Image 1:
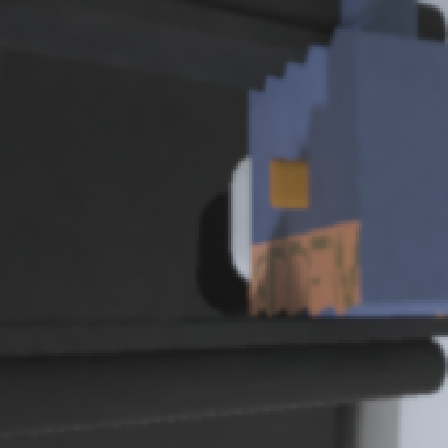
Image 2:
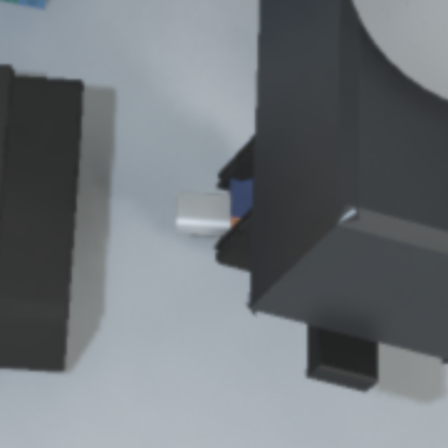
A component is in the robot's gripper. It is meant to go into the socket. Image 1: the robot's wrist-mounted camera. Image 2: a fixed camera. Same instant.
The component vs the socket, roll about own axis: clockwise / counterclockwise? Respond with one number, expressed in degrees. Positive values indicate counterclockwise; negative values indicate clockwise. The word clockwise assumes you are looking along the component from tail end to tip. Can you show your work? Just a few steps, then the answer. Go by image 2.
Across its tip, its midline runs from (175, 230) to (176, 193)
Matched to the socket, that would run from (175, 230) to (176, 194)
So it's rolled about 2° counterclockwise
Answer: +2

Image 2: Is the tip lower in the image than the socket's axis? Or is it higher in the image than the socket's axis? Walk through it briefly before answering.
Tip at (176, 212), socket at (75, 216)
Gap along the axis ≈ 21.9 mm
Pushed straight in, it lands at (76, 205)
Its miss has a component of 11.4 px toward the top of the picture
Scale that way ≈ 4.58 px/mm
Offset = 11.4 / 4.58 = 2.5 mm
Answer: Higher
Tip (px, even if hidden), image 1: (270, 220)
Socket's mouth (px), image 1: (239, 253)
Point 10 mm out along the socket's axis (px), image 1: (266, 248)
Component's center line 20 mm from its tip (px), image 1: (356, 194)
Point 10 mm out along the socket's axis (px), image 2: (120, 219)
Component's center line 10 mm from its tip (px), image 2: (221, 214)
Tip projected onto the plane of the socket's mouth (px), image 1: (210, 234)
